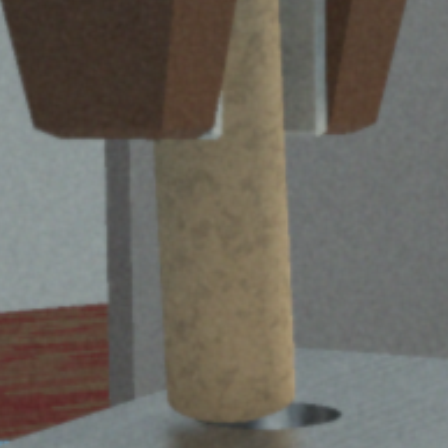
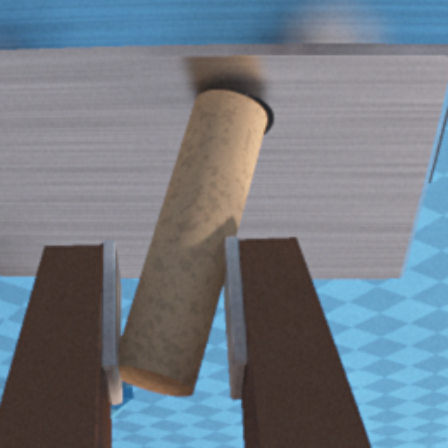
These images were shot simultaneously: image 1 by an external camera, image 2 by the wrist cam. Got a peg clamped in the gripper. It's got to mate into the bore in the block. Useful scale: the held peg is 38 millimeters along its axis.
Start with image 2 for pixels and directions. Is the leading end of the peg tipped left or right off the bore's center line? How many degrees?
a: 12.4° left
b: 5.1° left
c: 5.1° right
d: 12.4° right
d
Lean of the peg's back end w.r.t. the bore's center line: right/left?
left
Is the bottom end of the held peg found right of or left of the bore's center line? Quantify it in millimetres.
0.3 mm left
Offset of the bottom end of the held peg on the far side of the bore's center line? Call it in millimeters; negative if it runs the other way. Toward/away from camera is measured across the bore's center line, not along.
-3.2
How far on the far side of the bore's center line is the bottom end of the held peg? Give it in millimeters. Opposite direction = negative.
-3.2
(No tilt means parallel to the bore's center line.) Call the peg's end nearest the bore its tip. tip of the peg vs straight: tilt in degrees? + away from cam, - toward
-5.9°
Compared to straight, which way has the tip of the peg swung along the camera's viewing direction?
Toward the camera
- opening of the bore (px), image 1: [267, 415]
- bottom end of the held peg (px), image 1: [231, 395]
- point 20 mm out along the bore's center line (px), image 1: [263, 161]
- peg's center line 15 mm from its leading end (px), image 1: [222, 218]
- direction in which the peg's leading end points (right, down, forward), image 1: [0.04, 0.95, 0.32]
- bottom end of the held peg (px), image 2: [230, 112]
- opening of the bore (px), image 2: [232, 118]
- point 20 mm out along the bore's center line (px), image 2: [228, 245]
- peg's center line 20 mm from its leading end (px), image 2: [192, 244]
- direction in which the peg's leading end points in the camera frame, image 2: [0.26, -0.86, 0.43]
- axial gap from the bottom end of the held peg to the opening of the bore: 1.3 mm
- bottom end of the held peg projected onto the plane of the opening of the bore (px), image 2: [230, 104]
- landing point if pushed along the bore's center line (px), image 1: [231, 412]
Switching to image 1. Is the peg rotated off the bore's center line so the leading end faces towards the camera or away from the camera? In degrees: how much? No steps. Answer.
13.6° away
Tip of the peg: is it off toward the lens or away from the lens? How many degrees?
Away from the lens, 13.6°
